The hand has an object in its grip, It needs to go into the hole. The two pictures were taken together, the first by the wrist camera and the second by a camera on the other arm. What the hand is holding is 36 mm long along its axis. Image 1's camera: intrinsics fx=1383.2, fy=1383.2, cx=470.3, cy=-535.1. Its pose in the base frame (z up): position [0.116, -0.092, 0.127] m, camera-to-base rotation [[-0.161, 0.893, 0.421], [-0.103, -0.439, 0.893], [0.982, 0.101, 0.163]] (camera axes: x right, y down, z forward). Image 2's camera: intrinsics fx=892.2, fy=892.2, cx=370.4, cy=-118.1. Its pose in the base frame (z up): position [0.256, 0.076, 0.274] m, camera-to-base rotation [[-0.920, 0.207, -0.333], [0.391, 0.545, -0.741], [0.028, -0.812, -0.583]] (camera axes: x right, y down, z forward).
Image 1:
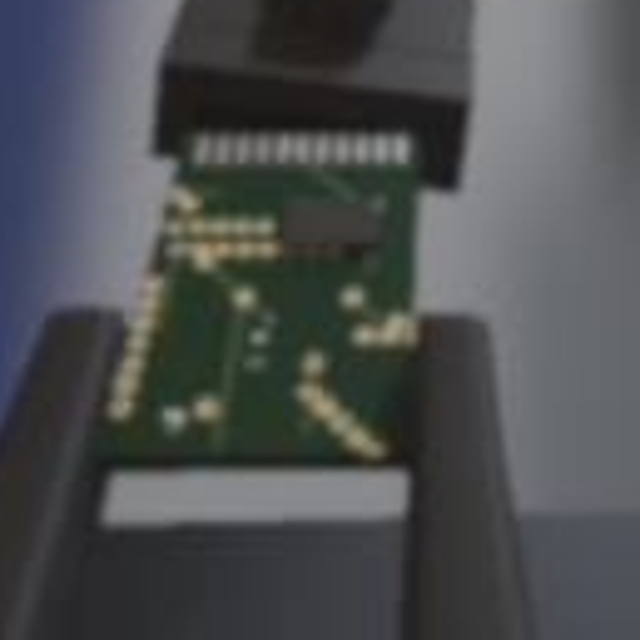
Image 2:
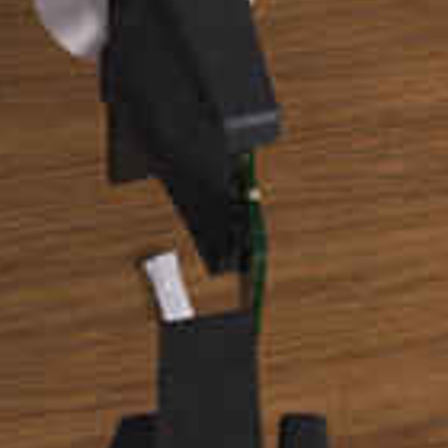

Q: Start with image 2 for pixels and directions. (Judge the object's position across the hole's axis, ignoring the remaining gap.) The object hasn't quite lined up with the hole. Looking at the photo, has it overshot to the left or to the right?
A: It has overshot to the right.
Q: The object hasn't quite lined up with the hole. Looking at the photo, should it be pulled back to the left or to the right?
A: It should be pulled back to the left.
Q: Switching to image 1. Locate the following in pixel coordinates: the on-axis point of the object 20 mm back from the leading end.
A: (278, 298)
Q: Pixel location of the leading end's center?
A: (302, 141)
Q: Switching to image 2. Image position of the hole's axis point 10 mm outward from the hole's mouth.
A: (214, 334)
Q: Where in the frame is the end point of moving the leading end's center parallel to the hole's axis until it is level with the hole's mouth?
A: (259, 391)
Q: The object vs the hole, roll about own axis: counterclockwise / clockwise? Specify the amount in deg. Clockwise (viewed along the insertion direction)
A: 7 degrees counterclockwise
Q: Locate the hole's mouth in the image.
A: (215, 398)
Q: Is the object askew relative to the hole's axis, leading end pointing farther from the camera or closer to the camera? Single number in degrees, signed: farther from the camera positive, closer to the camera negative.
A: +2
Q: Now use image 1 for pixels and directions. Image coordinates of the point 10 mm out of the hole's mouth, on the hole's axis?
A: (297, 193)
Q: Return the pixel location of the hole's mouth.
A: (310, 128)
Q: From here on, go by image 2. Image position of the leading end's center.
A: (255, 330)
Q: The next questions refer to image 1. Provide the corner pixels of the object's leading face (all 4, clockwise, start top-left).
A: (184, 134), (420, 134), (420, 148), (185, 148)
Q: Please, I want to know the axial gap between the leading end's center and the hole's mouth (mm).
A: 9.8
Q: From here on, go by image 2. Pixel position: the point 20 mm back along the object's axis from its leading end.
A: (246, 224)
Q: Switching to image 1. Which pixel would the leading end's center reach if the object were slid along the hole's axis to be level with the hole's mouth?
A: (315, 80)
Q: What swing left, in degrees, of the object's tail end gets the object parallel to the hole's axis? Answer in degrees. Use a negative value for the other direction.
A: +2
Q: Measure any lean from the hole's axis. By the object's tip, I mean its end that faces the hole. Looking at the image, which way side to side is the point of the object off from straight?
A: Left
